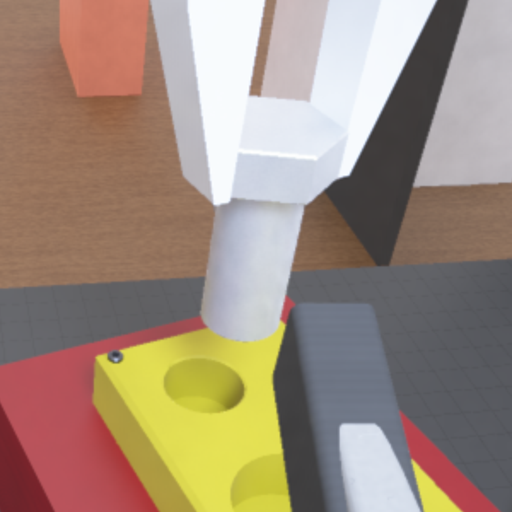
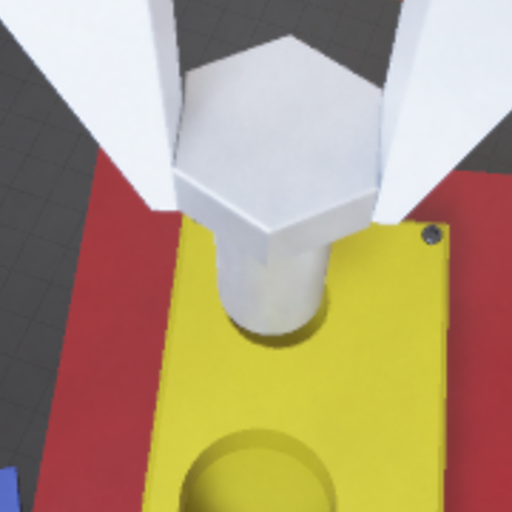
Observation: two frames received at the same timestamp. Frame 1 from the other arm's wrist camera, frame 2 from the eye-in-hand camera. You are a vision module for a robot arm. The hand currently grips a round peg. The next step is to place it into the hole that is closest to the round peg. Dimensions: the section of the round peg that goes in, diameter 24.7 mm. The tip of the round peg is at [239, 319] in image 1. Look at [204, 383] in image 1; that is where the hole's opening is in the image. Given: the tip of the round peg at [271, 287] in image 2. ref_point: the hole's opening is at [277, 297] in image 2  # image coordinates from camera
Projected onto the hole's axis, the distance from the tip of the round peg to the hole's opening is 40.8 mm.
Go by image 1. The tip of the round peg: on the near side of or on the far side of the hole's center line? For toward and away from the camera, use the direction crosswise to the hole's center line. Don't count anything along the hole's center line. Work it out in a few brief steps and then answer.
Image 1: bottom at [239, 319], hole at [204, 383]
Image 2: bottom at [271, 287], hole at [277, 297]
Let g be the gap along the axis, d the offset away from image 1's camera, and s the offset to the right in image 1
s ≈ 7.9 mm
In image 1 it looks 21.6 mm out along the axis: 0.75 g + 0.66 d - 0.01 s = 21.6
In image 2 it looks -1.7 mm across the axis (right is positive): 0.61 d + 0.8 s = -1.7
Solving: g = 40.5 mm, d = -13.1 mm
Answer: Near side
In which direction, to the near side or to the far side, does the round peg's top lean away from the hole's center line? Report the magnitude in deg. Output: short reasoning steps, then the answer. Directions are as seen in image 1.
If it were straight, the round peg would be seen about 53° from end-on
It's seen about 53° from end-on
Its top leans 53 - 53 = 0°
Answer: 0 degrees
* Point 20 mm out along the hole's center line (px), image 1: [211, 340]
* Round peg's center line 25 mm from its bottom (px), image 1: [251, 254]
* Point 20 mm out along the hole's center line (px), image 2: [279, 267]
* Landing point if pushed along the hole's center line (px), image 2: [267, 348]
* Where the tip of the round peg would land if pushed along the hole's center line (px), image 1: [222, 412]
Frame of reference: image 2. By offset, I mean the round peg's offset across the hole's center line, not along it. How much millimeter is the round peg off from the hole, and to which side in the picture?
1.8 mm to the left
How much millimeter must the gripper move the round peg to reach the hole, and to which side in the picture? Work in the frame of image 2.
1.8 mm to the right
